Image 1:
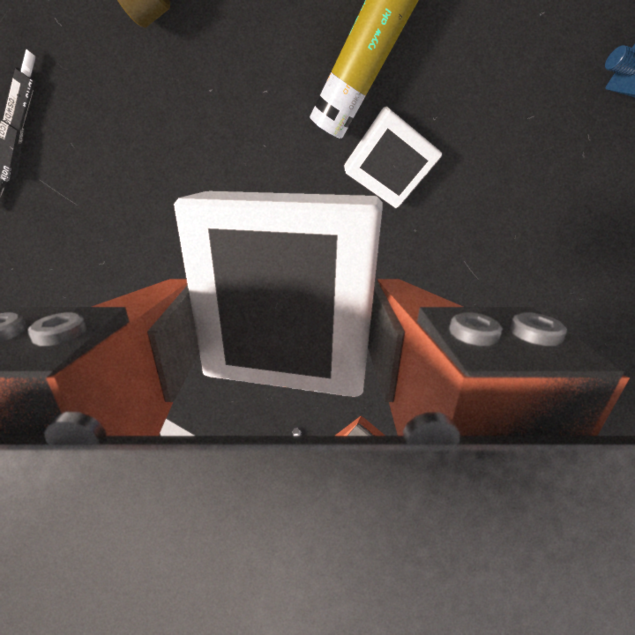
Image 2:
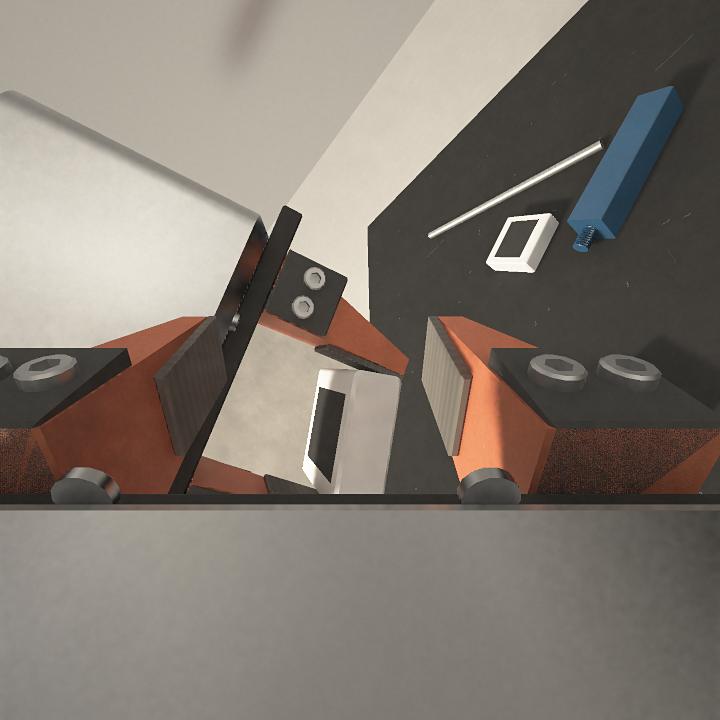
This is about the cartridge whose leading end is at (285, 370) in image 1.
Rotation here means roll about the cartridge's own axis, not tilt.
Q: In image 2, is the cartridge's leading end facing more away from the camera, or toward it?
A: toward
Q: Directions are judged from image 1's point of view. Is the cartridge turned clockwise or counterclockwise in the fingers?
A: clockwise
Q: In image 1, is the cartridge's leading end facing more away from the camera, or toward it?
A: away
